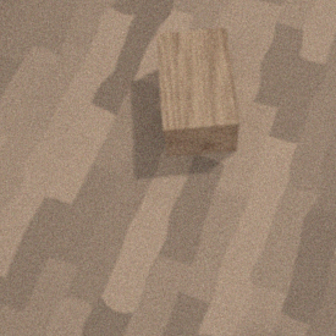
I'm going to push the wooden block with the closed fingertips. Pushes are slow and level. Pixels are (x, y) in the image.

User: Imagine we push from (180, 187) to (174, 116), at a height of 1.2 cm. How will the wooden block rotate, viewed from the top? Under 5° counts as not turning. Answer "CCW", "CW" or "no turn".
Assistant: CW
